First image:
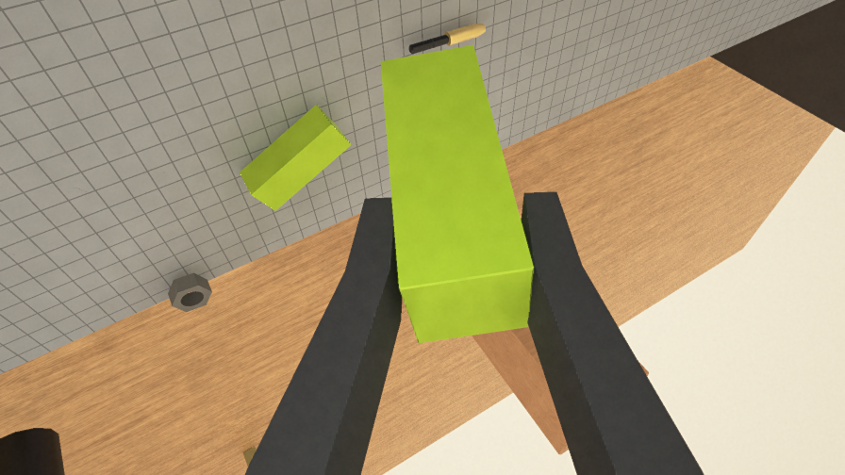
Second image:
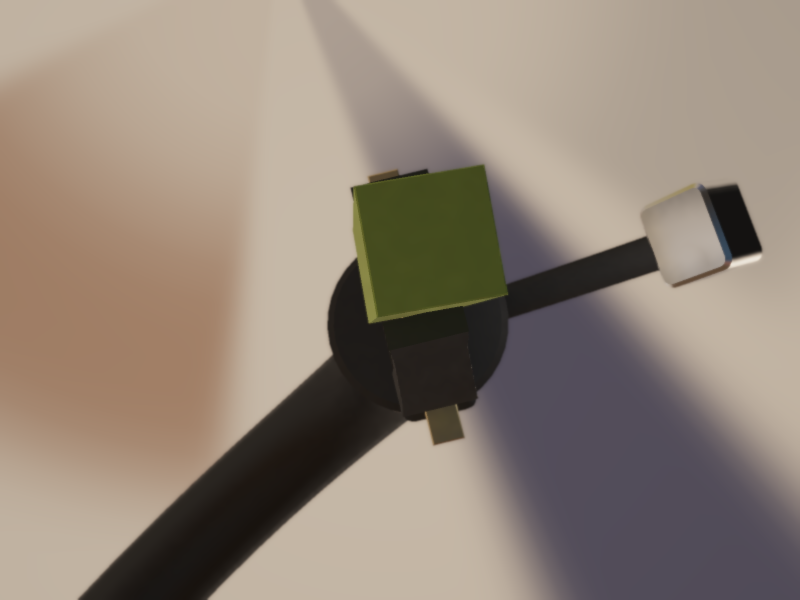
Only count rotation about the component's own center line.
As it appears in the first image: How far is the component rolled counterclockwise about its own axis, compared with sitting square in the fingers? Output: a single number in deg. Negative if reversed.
3
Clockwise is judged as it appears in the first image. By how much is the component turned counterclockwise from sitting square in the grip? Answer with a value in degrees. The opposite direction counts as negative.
3
